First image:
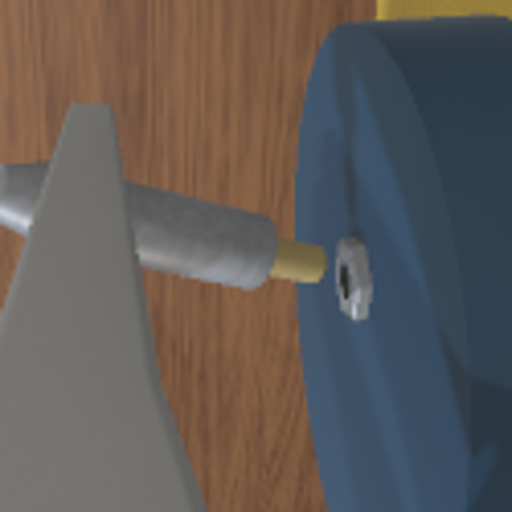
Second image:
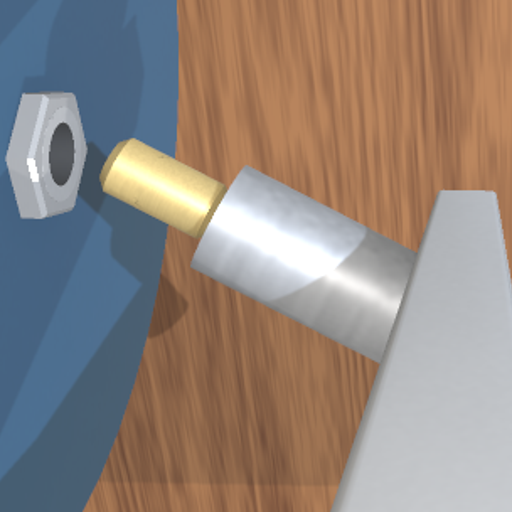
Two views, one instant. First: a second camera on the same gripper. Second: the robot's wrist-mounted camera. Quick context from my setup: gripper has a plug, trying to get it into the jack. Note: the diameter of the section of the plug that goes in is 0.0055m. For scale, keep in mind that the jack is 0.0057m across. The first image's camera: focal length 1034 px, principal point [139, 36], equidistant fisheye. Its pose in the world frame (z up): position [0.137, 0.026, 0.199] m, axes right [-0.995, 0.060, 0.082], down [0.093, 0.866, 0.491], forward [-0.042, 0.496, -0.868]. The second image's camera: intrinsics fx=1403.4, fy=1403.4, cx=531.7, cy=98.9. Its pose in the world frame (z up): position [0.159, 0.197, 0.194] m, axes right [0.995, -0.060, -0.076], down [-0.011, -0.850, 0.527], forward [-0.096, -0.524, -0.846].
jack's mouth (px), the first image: [345, 279]
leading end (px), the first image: [319, 265]
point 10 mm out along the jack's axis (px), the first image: [277, 286]
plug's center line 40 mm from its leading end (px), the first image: [64, 207]
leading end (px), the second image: [110, 160]
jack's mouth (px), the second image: [61, 154]
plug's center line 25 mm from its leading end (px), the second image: [355, 285]
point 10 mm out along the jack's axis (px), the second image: [170, 157]
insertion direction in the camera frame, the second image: [-1.00, -0.03, 0.07]
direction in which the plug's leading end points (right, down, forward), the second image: [-0.88, -0.47, -0.07]
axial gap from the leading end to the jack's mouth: 3.6 mm
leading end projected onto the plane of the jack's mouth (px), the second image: [71, 159]
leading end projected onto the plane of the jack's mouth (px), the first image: [343, 263]
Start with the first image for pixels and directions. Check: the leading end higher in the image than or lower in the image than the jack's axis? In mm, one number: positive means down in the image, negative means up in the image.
-2.4
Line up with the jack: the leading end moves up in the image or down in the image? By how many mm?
down, 2.4 mm
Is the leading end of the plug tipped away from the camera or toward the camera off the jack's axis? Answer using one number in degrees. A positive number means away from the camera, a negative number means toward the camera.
24
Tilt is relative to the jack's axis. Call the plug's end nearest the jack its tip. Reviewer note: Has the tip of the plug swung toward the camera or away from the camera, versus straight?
The tip has swung 24° away from the camera.
